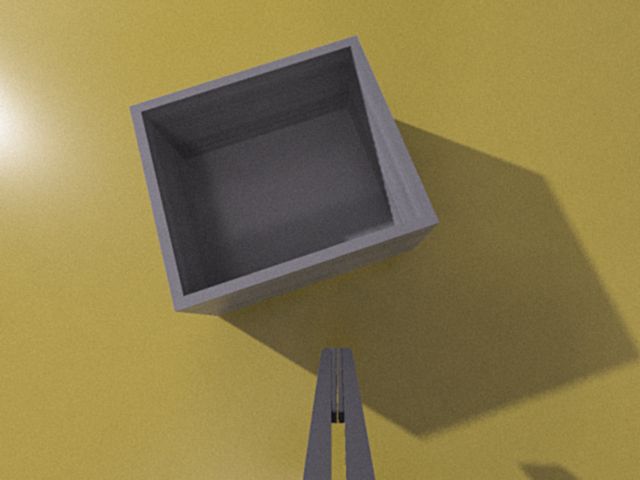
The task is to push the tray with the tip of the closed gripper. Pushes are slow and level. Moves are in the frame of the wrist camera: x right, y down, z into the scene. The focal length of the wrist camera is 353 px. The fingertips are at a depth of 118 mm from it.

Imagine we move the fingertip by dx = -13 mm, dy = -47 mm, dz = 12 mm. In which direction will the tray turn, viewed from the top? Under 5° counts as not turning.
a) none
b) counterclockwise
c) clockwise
a
